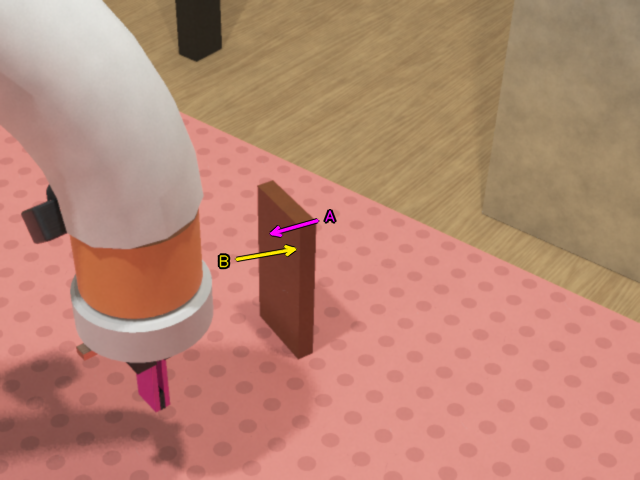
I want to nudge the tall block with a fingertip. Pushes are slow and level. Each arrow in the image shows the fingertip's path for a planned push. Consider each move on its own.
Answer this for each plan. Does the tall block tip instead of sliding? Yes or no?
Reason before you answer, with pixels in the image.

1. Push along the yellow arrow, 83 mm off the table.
Center of mass: (285, 271)
Path: (237, 259) to (294, 249)
The push is 83 mm up, and the edge of the base is 7 mm past the center of mass.
Tipping takes table friction over about 0.1, and most tables have more.
Answer: Yes

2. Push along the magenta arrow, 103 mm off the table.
Center of mass: (285, 271)
Path: (316, 220) to (271, 233)
The push is 103 mm up, and the edge of the base is 7 mm past the center of mass.
Tipping takes table friction over about 0.1, and most tables have more.
Answer: Yes
